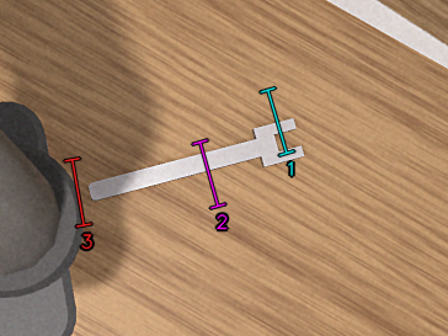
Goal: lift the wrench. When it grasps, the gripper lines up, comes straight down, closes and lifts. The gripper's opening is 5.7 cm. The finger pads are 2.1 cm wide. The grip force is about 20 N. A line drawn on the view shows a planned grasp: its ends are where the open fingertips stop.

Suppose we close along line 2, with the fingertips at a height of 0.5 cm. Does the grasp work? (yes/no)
yes
